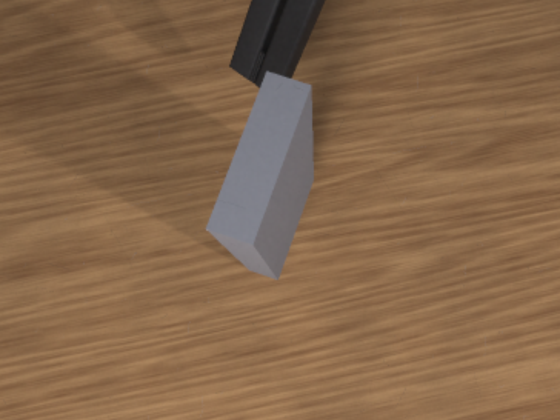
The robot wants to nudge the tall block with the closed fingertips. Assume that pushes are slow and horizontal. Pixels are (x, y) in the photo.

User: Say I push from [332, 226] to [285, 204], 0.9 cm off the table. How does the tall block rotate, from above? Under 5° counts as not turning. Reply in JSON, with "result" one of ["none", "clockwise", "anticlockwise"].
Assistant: {"result": "anticlockwise"}
